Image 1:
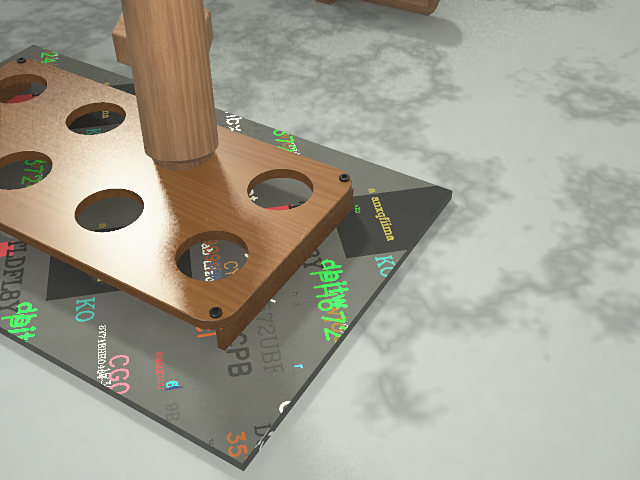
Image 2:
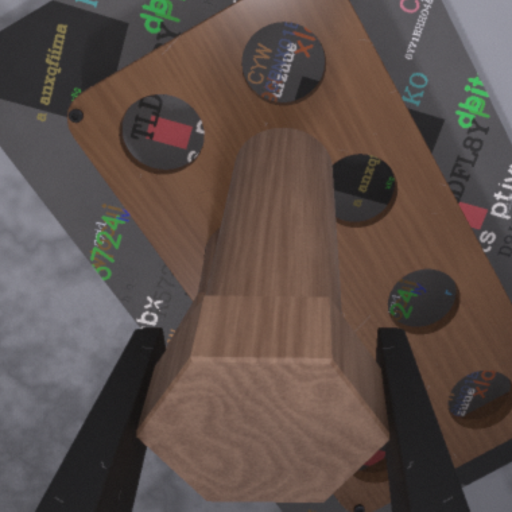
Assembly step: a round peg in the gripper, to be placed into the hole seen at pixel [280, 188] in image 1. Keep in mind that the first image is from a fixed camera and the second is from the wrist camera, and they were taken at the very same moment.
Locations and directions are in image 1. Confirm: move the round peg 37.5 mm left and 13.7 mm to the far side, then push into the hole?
Not yet. That move goes the wrong way. Swing the round peg's tail end 13 deg to the near side, pivoting on its tip. Move the round peg 37.5 mm right and 13.7 mm to the far side. Then push it straight in.
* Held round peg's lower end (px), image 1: (182, 151)
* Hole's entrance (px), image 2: (161, 135)
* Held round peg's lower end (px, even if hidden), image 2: (283, 166)
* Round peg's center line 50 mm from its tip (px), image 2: (274, 296)
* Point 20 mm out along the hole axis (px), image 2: (151, 154)
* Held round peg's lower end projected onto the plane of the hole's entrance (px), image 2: (279, 133)
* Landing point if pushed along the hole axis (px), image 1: (193, 218)
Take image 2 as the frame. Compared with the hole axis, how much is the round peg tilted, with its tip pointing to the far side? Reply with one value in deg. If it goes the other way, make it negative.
-13
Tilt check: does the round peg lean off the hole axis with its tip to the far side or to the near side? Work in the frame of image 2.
Near side
